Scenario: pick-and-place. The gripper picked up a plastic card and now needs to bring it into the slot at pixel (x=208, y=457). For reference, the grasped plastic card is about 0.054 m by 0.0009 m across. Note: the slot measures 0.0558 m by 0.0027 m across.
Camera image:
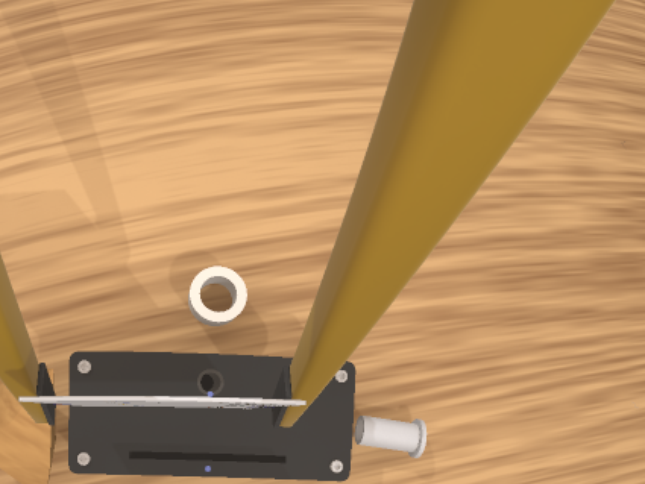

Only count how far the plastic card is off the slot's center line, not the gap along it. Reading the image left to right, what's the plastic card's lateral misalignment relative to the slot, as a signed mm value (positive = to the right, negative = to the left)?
-15 mm

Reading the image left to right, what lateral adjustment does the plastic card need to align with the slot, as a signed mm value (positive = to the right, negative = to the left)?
+15 mm

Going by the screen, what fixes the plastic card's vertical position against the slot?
Bring it lower

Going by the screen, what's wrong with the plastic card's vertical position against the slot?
It's high

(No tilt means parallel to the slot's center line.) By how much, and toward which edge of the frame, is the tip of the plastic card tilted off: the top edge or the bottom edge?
3° toward the bottom edge

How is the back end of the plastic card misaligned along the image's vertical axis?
Tilted up
